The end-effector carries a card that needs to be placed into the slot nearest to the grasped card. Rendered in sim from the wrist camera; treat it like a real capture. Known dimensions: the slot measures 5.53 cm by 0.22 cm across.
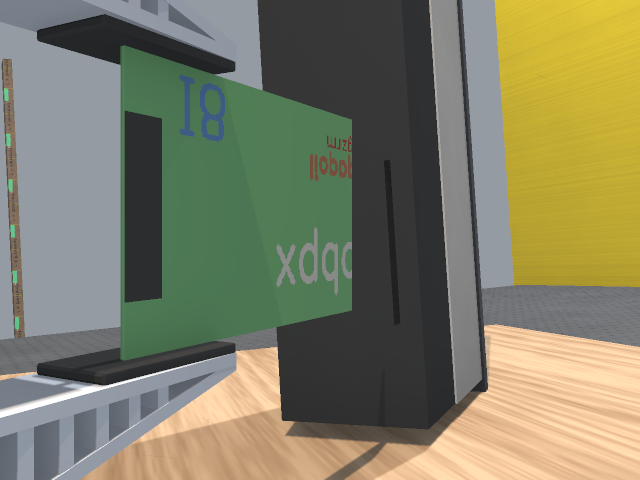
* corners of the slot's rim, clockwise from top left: (383, 161), (390, 160), (400, 324), (394, 324)
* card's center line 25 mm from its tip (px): (305, 212)
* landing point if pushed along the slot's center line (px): (392, 217)
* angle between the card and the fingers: 0 degrees
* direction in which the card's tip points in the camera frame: [0.50, 0.00, 0.87]
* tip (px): (351, 215)

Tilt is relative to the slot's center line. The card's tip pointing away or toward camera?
toward

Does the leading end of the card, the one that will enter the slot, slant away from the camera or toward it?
toward

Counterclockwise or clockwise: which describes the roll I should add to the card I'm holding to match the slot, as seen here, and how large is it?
Counterclockwise, 4°.

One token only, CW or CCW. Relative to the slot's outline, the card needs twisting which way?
CCW
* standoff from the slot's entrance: 36.5 mm

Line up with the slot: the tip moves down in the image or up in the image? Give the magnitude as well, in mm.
8.2 mm down

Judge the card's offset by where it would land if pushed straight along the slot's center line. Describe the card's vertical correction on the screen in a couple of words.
Move it down
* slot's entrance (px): (392, 242)
